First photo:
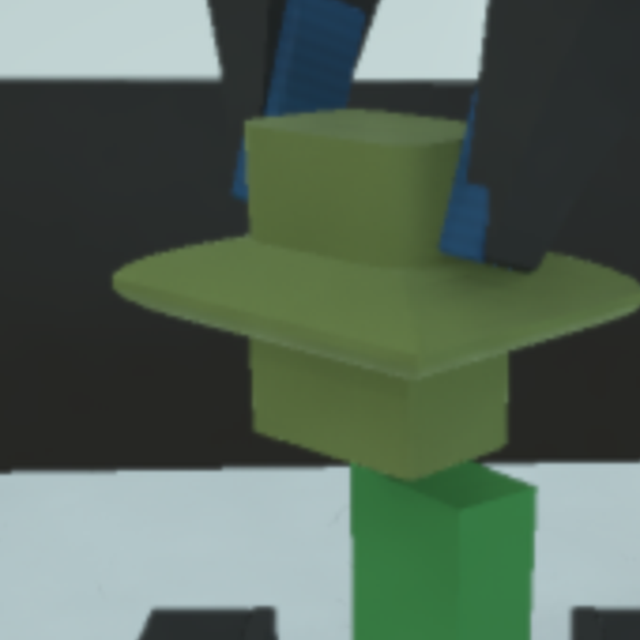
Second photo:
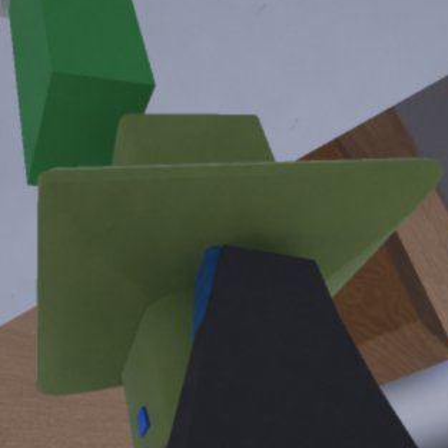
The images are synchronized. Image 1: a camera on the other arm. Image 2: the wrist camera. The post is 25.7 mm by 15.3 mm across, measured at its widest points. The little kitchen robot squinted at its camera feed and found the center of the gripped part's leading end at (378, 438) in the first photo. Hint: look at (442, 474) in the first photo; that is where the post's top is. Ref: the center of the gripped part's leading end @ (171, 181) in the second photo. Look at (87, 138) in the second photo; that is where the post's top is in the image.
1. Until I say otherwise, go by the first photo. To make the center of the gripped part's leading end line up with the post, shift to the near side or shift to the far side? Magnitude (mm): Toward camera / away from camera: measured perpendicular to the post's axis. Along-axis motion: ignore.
Far side, 8.6 mm

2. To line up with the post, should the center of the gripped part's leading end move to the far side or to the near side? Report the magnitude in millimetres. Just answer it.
Far side, 8.6 mm

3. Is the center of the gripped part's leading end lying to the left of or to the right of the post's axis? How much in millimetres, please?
Left, 9.3 mm

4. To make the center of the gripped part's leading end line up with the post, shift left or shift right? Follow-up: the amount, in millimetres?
Right, 9.3 mm

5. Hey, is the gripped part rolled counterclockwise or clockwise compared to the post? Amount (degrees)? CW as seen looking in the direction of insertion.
Counterclockwise, 8 degrees

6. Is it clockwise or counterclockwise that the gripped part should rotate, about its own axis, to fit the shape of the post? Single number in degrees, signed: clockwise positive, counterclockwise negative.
8

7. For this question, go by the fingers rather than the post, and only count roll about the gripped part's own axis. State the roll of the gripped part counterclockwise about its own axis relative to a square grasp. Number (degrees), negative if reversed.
0

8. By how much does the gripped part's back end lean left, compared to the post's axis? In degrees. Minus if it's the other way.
0
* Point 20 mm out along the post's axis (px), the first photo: (443, 342)
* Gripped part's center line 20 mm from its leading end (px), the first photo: (377, 297)
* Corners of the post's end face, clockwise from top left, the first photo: (349, 462), (425, 443), (537, 486), (460, 510)
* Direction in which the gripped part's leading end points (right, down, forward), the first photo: [-0.01, 0.88, 0.47]
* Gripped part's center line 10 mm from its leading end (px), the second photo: (185, 232)
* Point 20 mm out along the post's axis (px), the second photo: (106, 243)
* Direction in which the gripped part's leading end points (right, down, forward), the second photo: [-0.25, -0.84, 0.49]
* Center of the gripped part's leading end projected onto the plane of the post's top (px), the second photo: (161, 142)
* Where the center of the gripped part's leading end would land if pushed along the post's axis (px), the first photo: (379, 494)
